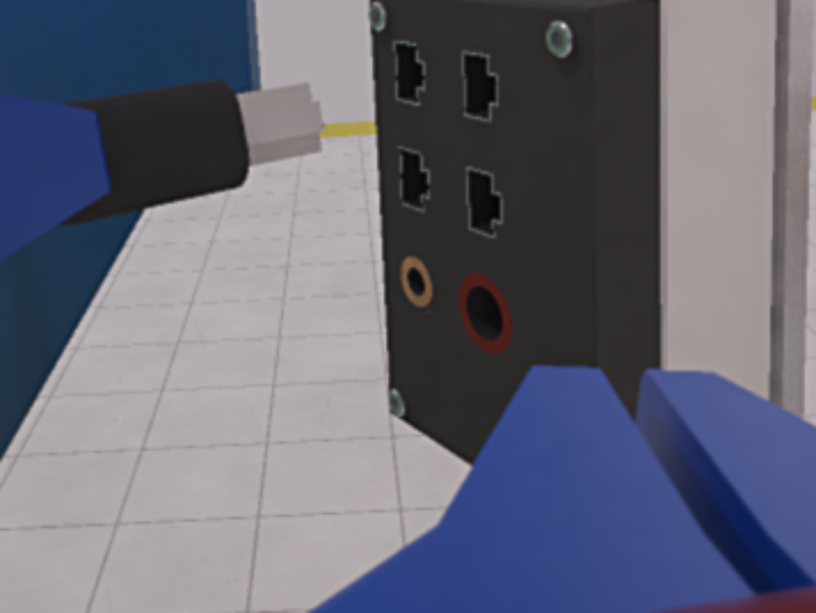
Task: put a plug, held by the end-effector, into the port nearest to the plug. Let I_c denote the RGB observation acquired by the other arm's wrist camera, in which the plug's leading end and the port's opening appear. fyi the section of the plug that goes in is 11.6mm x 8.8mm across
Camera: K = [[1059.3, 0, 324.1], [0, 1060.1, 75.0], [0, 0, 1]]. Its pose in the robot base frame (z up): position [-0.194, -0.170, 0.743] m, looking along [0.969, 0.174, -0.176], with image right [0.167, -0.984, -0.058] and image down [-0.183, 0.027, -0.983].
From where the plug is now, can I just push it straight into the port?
Not yet. Roll the plug 15 deg clockwise, as seen from its tail end. Then push it straight in.
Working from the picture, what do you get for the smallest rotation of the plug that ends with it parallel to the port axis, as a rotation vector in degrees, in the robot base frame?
[0, 0, 0]
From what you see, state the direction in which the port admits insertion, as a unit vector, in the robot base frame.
[0.67, -0.74, 0.00]
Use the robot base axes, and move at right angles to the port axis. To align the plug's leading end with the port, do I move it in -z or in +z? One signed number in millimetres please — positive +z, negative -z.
0
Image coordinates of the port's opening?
x=476, y=86
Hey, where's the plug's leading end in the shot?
x=306, y=118
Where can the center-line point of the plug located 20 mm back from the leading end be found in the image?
x=198, y=139
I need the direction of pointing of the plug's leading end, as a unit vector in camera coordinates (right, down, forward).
[0.84, -0.14, 0.52]
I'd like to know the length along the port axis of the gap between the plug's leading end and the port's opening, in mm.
37 mm
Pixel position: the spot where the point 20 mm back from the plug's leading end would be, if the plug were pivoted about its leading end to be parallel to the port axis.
x=198, y=139
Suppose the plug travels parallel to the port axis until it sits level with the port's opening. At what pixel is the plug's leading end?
x=476, y=86
